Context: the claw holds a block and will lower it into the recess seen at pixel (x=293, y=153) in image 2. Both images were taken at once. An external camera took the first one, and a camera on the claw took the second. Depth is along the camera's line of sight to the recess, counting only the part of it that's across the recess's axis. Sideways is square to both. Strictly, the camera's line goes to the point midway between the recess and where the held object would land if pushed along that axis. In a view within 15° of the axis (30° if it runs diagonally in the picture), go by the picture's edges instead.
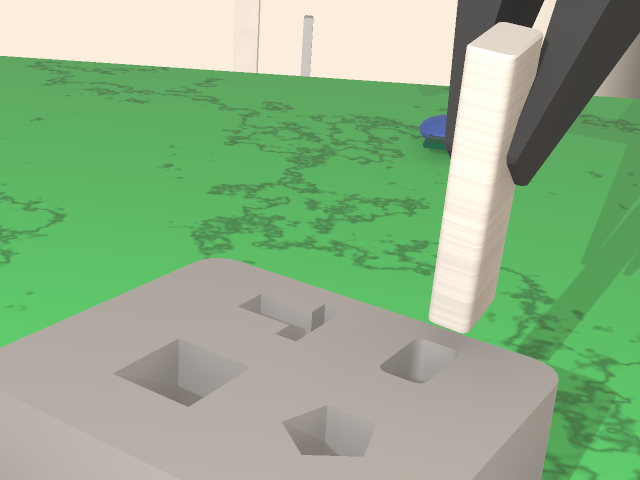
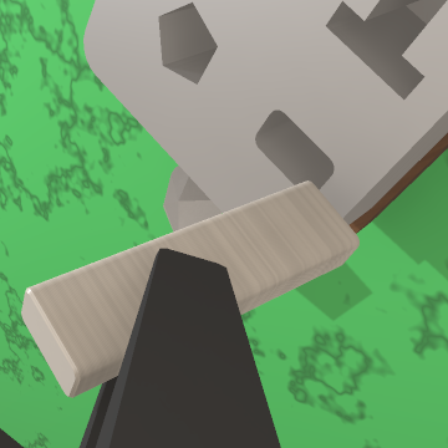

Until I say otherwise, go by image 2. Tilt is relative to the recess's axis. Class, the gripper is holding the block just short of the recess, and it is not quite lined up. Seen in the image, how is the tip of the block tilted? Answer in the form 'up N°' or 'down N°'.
down 8°
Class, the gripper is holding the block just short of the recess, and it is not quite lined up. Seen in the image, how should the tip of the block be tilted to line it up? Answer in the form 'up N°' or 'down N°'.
up 8°
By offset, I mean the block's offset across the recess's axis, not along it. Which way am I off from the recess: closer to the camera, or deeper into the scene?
Closer to the camera.
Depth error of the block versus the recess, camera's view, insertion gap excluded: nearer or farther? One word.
nearer
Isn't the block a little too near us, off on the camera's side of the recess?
Yes
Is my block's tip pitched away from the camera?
No.
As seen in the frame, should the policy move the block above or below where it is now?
Above
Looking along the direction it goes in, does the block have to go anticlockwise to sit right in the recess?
No
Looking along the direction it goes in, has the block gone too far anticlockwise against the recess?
Yes
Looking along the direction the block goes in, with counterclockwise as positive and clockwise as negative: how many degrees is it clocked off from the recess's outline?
3°
